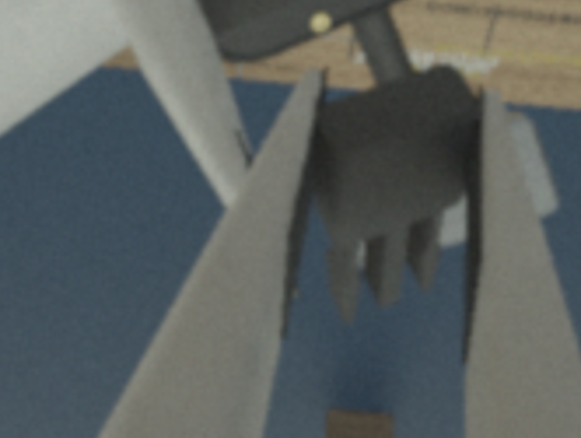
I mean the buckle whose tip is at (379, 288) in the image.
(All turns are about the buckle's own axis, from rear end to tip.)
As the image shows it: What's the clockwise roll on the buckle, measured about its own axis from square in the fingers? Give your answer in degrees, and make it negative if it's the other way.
-31

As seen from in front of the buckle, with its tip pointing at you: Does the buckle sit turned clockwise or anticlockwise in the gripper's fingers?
Clockwise

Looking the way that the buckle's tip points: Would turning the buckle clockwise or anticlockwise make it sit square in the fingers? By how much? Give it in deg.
Clockwise, 31°

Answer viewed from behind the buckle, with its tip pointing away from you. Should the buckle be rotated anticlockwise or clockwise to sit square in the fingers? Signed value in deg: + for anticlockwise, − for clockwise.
-31
